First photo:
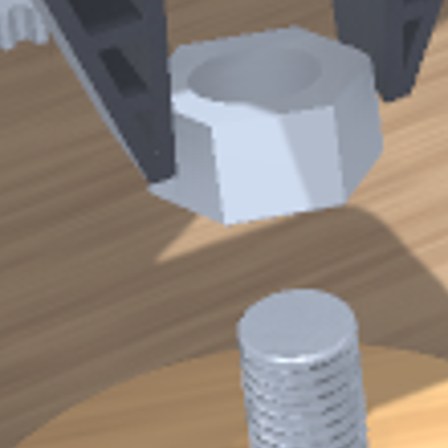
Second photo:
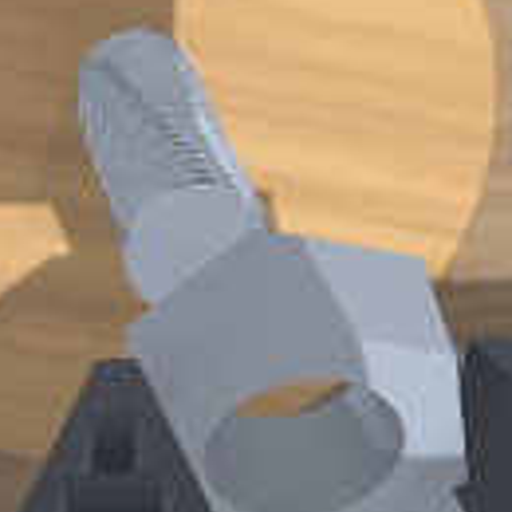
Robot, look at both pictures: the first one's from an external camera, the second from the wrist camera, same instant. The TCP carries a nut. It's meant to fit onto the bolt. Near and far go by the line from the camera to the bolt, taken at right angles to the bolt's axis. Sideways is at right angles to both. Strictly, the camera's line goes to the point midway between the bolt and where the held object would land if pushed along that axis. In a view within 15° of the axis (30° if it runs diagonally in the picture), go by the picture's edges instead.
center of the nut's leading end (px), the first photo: [267, 173]
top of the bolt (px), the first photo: [296, 323]
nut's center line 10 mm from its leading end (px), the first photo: [258, 101]
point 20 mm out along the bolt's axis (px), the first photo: [282, 200]
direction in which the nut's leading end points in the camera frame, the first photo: [0.04, 0.89, 0.45]
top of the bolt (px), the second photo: [197, 252]
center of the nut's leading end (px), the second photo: [279, 352]
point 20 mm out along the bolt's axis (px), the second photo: [232, 343]
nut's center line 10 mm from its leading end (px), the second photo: [296, 424]
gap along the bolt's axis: 27.0 mm
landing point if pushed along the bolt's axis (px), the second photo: [224, 227]
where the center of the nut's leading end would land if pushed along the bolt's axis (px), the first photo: [286, 341]
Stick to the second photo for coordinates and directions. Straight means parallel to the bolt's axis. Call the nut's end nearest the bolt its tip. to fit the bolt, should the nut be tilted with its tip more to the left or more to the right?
left
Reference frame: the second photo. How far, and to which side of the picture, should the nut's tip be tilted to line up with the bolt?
6° to the left
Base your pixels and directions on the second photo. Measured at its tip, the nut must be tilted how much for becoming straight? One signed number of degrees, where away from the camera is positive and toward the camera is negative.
+8°
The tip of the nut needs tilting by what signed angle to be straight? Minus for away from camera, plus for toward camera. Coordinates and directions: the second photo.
-8°
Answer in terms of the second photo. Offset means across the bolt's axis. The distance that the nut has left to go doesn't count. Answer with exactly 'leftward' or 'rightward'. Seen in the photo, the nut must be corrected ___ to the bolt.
leftward
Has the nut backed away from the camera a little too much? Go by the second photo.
No
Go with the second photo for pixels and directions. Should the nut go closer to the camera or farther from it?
Farther
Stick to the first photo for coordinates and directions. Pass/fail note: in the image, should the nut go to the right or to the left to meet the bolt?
To the right
